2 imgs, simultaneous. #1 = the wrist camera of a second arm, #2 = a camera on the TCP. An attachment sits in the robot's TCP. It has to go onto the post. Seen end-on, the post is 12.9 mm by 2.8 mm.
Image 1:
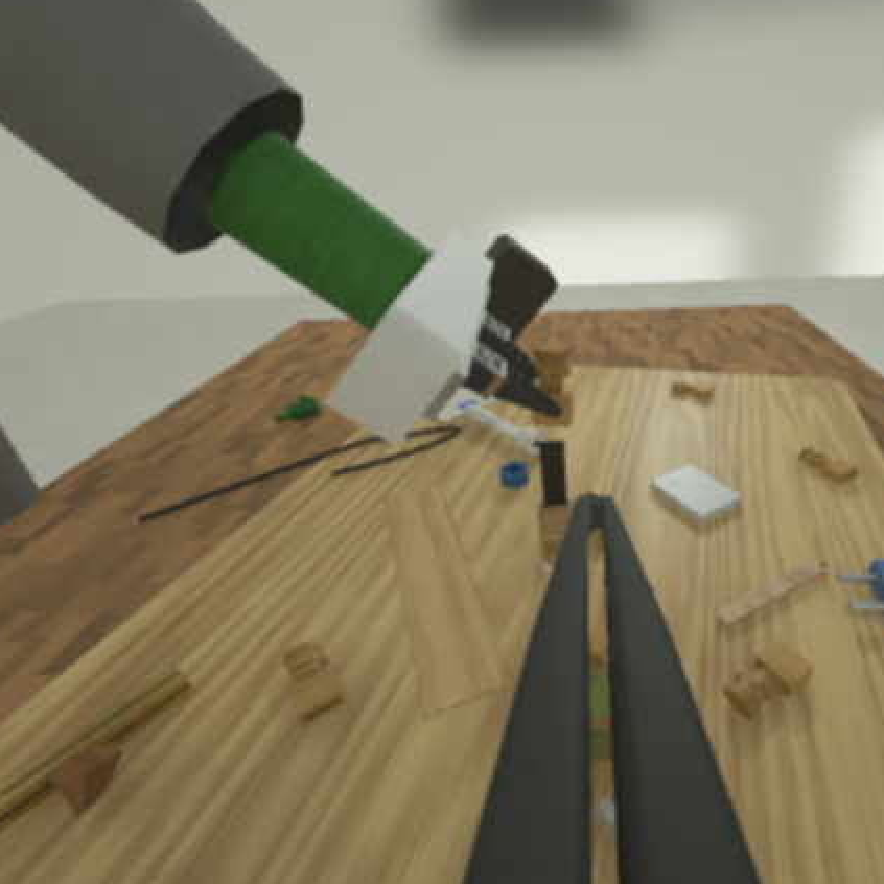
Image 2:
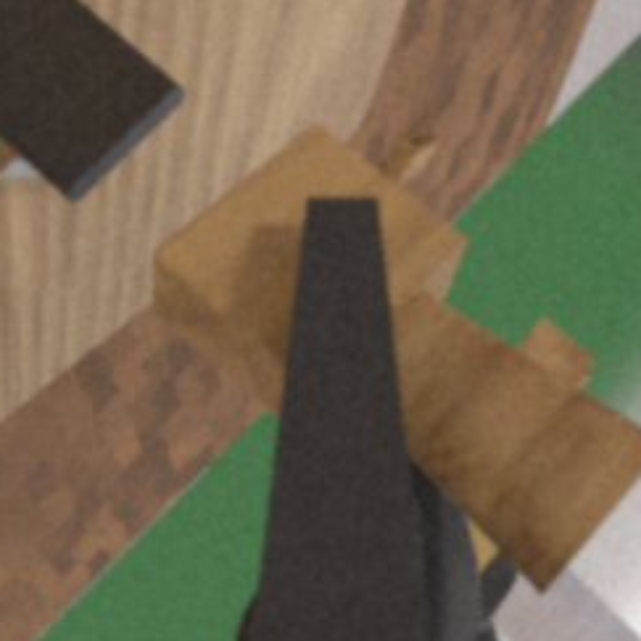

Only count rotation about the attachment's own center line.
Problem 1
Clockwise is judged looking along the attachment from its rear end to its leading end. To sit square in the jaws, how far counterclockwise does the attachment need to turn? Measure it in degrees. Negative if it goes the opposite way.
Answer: 16
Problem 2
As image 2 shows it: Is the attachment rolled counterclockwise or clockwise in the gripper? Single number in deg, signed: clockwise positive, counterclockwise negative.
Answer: 16
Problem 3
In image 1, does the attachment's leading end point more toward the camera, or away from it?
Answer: away
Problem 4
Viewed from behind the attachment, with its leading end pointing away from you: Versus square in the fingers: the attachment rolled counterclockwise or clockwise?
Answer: clockwise
